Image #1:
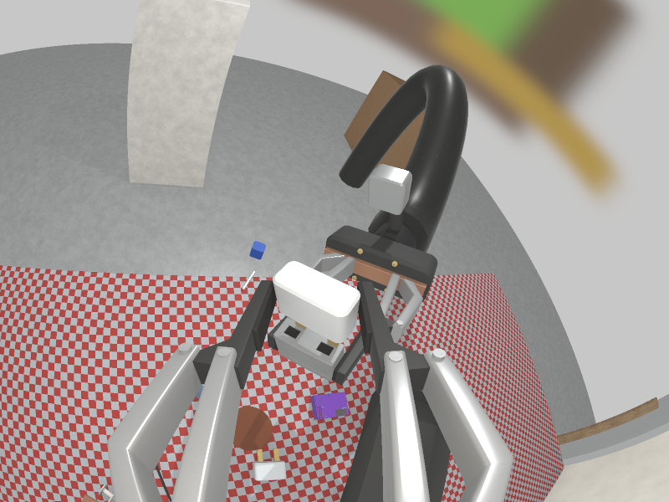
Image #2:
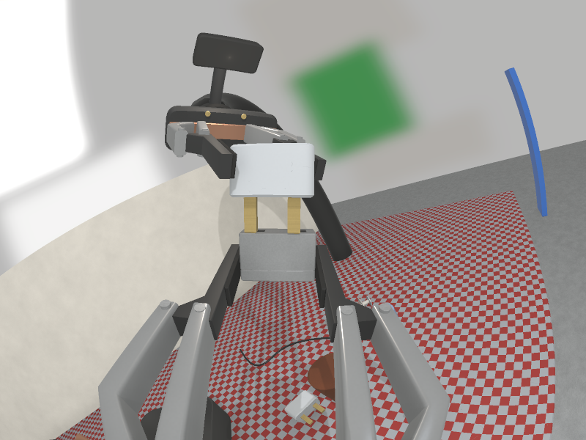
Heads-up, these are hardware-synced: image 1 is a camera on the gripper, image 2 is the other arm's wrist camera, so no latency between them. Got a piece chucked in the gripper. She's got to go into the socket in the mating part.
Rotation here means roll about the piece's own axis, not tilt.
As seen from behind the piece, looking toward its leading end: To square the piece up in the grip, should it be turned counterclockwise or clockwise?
counterclockwise
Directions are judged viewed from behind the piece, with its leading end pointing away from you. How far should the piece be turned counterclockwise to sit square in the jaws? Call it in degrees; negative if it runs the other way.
31
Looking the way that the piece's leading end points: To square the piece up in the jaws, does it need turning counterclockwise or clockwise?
counterclockwise
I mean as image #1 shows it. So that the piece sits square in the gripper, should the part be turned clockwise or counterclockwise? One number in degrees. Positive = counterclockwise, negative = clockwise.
31
